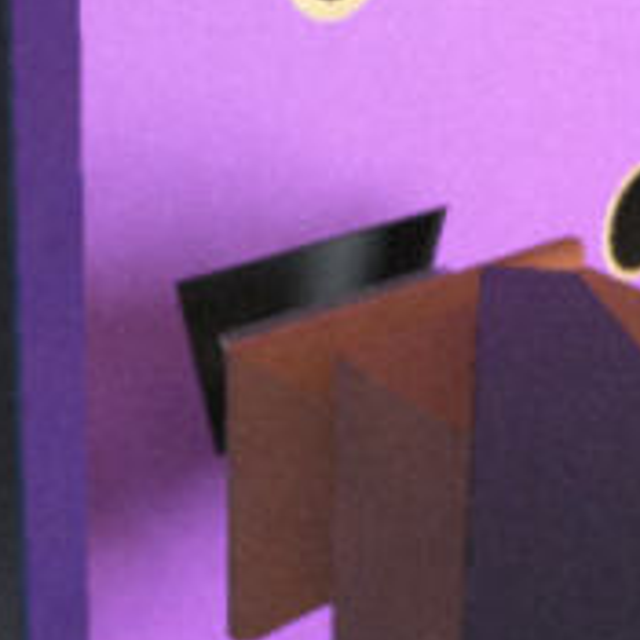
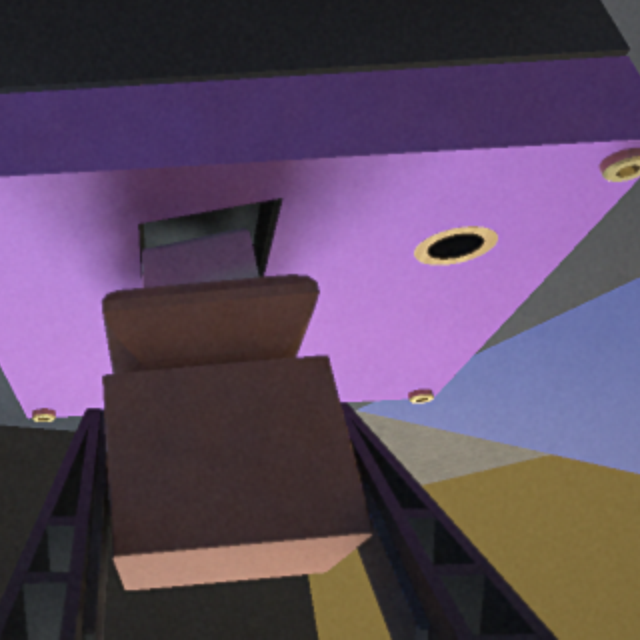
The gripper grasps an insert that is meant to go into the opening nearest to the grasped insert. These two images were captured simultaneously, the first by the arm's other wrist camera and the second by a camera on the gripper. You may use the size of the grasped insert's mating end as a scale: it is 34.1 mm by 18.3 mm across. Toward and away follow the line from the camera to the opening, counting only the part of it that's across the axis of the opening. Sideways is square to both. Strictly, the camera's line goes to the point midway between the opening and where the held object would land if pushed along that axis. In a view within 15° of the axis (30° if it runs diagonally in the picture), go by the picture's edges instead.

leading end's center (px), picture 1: [333, 363]
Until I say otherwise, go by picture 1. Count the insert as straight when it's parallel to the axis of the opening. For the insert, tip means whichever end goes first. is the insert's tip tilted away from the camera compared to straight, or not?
yes
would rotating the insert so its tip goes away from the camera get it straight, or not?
no
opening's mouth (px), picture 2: [204, 260]
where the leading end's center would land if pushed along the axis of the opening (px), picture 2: [189, 260]
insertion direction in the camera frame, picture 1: [-0.63, -0.20, 0.75]
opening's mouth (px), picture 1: [320, 330]
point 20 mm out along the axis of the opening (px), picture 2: [216, 362]
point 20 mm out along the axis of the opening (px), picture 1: [428, 401]
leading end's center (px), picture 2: [191, 276]
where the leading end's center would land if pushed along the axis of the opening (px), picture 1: [316, 352]
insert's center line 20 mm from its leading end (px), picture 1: [443, 435]
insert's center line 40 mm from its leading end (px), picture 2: [225, 508]
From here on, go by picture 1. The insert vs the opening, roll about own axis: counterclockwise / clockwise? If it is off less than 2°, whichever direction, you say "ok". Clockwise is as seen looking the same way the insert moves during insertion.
ok
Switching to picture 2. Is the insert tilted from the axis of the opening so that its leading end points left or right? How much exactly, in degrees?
left, 2°
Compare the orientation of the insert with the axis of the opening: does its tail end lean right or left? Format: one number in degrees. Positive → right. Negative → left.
+2
